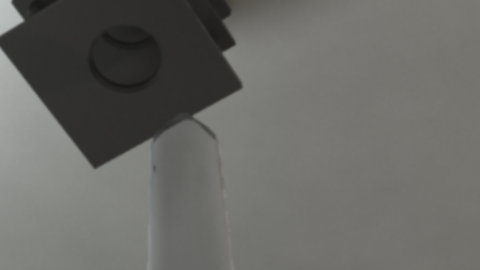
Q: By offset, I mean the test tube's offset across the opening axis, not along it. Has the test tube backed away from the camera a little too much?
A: Yes

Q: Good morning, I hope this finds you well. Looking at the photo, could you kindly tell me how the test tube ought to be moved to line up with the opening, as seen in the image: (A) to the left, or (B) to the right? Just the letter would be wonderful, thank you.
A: A
